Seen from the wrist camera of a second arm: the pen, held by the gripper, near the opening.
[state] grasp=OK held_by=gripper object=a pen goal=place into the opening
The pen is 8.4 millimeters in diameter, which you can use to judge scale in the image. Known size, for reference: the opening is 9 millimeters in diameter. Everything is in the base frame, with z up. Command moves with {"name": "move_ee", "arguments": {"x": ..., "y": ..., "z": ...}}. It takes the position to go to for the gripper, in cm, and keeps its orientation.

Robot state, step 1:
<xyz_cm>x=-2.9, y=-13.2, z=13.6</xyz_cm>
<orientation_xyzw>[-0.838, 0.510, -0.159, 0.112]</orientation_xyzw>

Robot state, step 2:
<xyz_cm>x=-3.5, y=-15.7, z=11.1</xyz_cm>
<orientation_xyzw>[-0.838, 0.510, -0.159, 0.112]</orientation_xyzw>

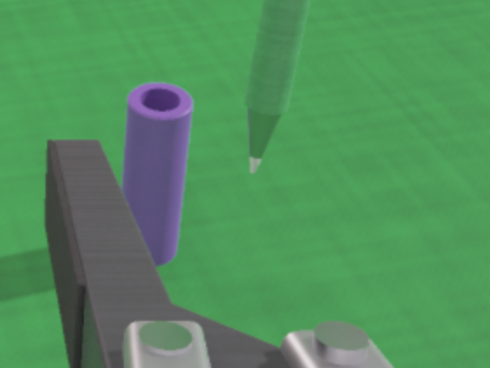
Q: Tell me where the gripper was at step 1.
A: x=-2.9, y=-13.2, z=13.6
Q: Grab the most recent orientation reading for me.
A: [-0.838, 0.510, -0.159, 0.112]
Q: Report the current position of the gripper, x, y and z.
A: x=-3.5, y=-15.7, z=11.1
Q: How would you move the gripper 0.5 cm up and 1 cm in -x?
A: {"name": "move_ee", "arguments": {"x": -4.5, "y": -15.7, "z": 11.6}}
